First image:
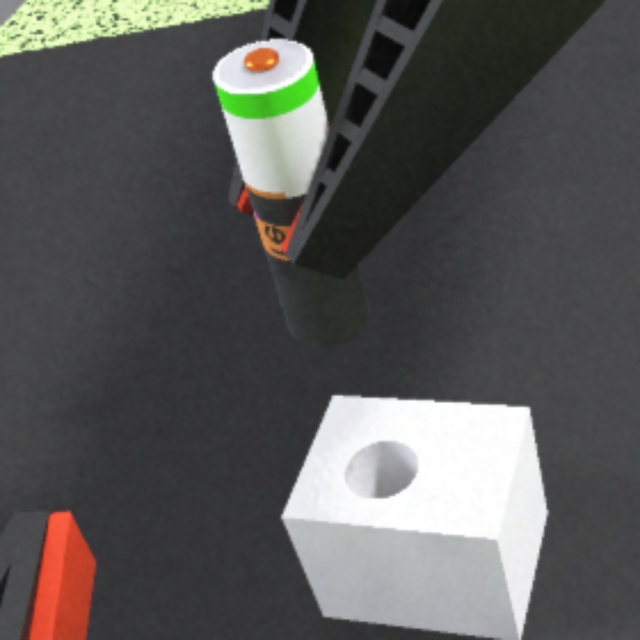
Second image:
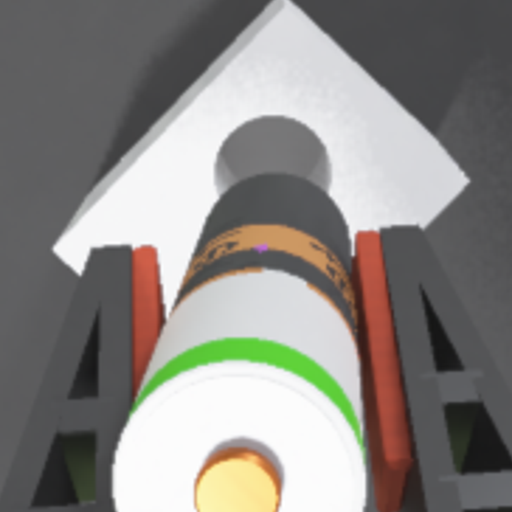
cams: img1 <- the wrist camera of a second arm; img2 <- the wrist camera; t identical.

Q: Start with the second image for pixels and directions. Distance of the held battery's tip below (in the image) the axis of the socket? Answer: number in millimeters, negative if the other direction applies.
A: -0.8

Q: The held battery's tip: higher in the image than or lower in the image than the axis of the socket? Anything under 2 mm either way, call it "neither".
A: neither

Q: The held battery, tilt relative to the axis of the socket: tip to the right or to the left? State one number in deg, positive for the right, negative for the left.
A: 3

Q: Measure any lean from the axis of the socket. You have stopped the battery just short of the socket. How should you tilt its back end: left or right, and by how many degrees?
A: Right, 3°

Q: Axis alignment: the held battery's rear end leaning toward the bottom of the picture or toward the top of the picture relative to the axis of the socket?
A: down

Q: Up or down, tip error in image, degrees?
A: Up 2°
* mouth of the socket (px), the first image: [381, 469]
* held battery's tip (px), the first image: [329, 319]
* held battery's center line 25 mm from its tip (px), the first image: [299, 204]
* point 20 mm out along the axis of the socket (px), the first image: [359, 398]
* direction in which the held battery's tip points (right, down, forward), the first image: [0.12, 0.73, 0.67]
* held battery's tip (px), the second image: [275, 246]
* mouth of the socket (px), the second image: [272, 173]
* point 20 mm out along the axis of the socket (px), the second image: [274, 208]
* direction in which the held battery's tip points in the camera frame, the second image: [0.04, -0.09, 0.99]
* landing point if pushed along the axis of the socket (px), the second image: [272, 167]
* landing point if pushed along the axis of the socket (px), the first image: [378, 471]
